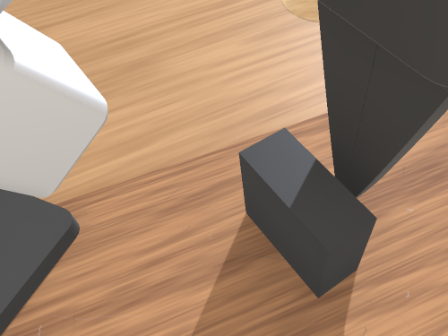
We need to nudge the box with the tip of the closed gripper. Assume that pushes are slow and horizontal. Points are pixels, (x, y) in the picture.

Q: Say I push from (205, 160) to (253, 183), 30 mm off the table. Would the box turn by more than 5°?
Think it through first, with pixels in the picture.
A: In the picture, it goes mostly right.
The center of mass is at (301, 215). Projected to the push's height, it's at (302, 207).
The push's line passes through the center of mass.
Pushing right, through the center of mass, slides it with almost no turn.
Answer: No
